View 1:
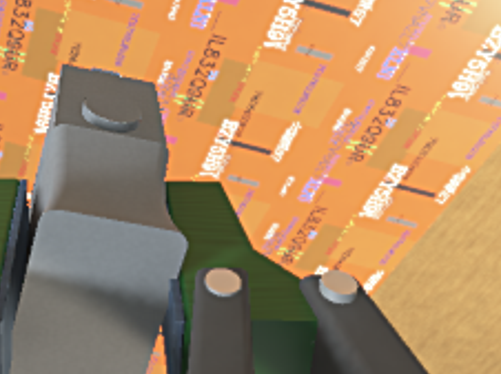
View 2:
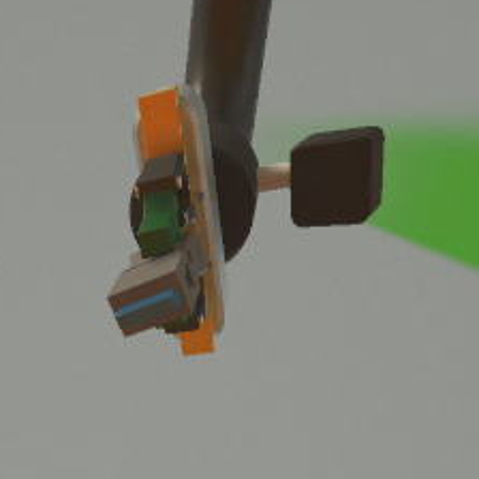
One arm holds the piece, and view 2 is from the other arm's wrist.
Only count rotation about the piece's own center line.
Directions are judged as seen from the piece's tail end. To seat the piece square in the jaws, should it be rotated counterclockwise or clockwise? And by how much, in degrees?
counterclockwise, 12°

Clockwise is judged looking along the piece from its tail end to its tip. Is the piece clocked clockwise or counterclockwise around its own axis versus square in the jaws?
clockwise

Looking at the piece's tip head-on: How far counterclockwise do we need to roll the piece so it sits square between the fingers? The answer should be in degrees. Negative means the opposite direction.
-12

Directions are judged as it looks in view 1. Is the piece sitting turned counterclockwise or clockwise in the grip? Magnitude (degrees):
clockwise, 12°

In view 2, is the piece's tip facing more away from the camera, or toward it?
toward
